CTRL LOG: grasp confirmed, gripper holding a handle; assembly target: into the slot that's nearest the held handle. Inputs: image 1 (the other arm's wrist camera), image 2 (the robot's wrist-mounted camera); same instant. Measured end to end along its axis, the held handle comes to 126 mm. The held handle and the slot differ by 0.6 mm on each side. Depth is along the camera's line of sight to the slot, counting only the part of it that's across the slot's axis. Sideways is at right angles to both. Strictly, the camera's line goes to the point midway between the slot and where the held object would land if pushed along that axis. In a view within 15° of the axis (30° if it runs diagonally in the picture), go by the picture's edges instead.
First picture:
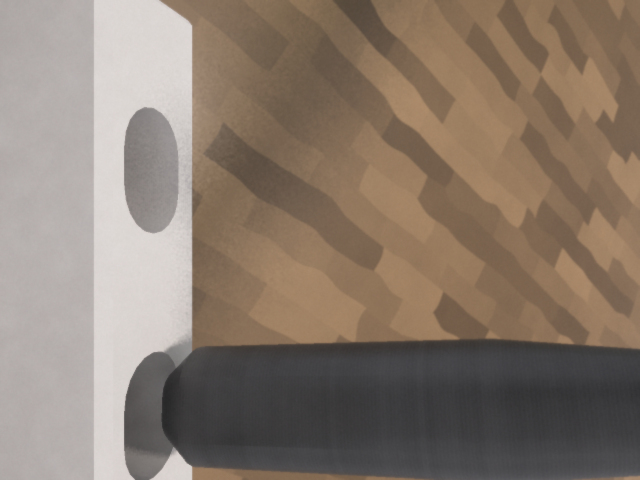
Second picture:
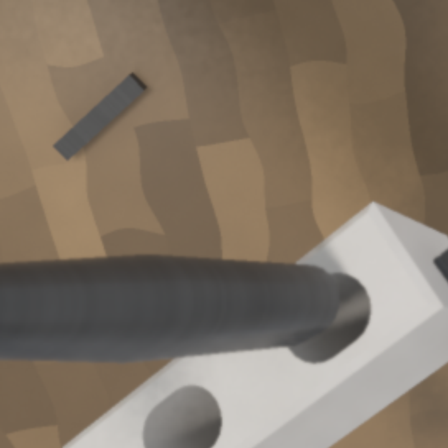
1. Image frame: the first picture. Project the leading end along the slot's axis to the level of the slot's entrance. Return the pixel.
(165, 403)

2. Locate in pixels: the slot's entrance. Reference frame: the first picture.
(153, 414)

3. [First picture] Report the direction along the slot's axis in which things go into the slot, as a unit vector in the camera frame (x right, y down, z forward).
[-0.96, 0.00, 0.29]

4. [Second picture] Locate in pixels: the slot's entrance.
(325, 318)

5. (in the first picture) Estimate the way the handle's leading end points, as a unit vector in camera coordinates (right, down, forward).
[-0.94, 0.09, 0.32]

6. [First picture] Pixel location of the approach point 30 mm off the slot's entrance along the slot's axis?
(371, 439)

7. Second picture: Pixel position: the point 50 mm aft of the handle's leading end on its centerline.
(91, 309)

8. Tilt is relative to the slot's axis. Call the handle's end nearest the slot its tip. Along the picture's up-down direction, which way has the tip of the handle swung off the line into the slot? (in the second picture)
Upward

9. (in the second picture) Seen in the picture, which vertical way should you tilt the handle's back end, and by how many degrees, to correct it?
Up, 5°

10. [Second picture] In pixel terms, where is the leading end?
(309, 305)

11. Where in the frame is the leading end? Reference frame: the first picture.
(176, 404)

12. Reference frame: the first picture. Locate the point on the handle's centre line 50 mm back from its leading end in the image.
(565, 409)

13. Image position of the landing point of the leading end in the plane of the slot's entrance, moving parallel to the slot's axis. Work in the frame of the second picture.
(314, 306)

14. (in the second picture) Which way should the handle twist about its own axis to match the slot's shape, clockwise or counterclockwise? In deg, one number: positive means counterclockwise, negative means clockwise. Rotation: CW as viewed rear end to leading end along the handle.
+11

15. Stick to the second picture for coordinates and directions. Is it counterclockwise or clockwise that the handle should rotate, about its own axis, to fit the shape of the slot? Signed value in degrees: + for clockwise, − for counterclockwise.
-11

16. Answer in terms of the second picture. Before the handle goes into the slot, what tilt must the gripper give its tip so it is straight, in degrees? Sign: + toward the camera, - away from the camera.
-3°

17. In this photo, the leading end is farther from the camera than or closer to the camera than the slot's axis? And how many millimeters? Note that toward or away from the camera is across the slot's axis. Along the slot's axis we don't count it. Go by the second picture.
Farther, 2.4 mm

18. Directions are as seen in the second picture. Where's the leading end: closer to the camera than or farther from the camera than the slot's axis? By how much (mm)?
Farther, 2.4 mm

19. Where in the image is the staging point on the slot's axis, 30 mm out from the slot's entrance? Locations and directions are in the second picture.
(229, 305)

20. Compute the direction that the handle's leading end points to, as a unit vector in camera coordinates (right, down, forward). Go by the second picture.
[0.43, 0.03, 0.90]
